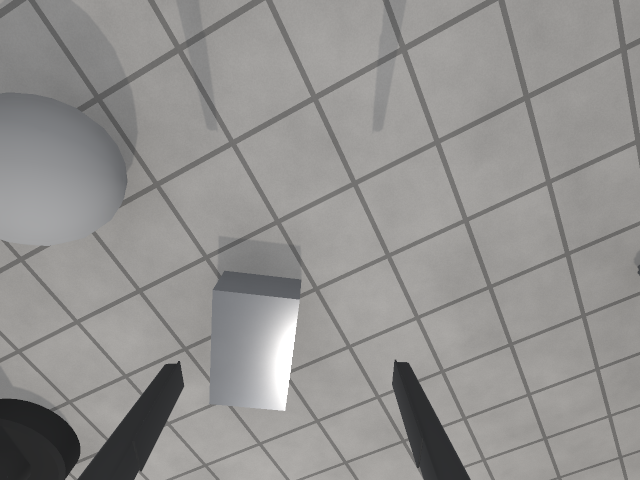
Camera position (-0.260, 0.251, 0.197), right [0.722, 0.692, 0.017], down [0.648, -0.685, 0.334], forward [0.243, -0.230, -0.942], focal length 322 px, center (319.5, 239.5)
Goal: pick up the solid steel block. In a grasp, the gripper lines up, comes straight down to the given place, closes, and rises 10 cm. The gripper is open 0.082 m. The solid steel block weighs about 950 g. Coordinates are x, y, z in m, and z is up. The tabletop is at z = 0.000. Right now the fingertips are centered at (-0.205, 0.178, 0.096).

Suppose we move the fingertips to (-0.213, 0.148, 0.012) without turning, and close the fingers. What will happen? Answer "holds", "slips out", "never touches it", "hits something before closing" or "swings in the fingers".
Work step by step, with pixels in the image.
Open fingertips: (193, 299) and (320, 299)
Their height above the table: 0.012 m
Way in: clear.
The fingers overlap it by 0.015 m from their tips.
Width at the pads: 0.053 m
Once gripped, the pads press on it about 5° from head-on.
Weight: about 950 g
Center of mass: (255, 341), 0.032 m horizontally from the middle of where it's gripped
That's more twist than the pads can resist.
Answer: swings in the fingers
